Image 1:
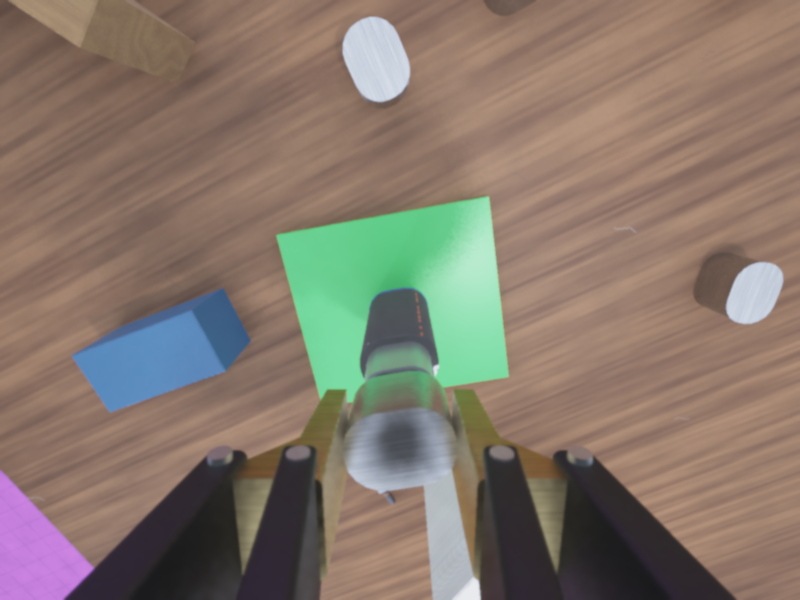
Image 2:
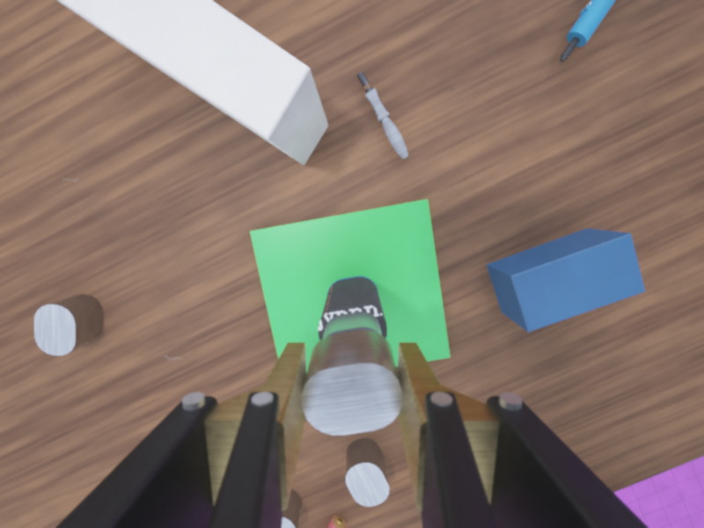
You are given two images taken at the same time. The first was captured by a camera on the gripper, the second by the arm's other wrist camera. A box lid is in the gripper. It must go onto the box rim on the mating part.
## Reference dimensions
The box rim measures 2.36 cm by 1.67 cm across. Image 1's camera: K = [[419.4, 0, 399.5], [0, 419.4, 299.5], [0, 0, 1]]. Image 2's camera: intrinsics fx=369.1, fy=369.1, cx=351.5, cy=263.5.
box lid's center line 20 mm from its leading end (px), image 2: [351, 394]
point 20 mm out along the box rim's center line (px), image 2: [352, 375]
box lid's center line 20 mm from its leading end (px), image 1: [400, 443]
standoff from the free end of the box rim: 9.1 mm
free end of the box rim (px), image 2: [352, 350]
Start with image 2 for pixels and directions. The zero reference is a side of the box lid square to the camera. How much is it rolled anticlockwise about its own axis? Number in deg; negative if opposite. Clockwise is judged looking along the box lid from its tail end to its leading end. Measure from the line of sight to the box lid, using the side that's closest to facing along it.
+10
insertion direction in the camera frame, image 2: [0.00, -0.17, 0.99]
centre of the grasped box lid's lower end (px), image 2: [351, 360]
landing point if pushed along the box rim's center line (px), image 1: [399, 390]
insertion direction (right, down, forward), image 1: [0.00, -0.31, 0.95]
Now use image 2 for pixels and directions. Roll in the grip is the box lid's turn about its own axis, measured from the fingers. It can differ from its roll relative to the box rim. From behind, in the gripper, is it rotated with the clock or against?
against
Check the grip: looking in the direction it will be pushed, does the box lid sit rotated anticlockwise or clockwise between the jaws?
It sits rotated anticlockwise between the jaws.
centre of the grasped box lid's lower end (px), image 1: [400, 406]
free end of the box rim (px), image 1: [399, 391]
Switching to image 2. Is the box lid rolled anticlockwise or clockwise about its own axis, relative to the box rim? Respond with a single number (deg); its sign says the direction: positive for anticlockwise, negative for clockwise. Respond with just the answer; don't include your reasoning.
0
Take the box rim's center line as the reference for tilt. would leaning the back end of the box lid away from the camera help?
no
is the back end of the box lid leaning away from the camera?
yes
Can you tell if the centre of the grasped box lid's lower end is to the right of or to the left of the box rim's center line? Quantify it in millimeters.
left, 0.2 mm
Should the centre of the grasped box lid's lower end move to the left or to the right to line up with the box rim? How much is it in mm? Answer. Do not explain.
right, 0.2 mm
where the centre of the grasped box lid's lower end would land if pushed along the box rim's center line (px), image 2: [352, 350]
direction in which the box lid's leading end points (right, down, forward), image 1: [0.00, -0.24, 0.97]
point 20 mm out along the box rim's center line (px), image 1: [399, 427]
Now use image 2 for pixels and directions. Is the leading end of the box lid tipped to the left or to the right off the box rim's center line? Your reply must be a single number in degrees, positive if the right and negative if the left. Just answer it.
0
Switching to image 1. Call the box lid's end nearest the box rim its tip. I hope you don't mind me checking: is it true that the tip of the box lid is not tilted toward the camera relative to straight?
Yes
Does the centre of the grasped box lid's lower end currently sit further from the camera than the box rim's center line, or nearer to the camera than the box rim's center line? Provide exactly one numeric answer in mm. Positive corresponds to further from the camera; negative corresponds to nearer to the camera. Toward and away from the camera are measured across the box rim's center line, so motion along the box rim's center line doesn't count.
-0.1
